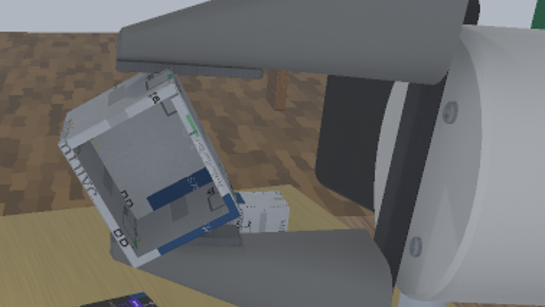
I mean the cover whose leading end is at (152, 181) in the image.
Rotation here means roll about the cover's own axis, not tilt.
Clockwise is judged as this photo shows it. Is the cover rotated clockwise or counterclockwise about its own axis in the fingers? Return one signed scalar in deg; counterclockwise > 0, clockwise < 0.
31
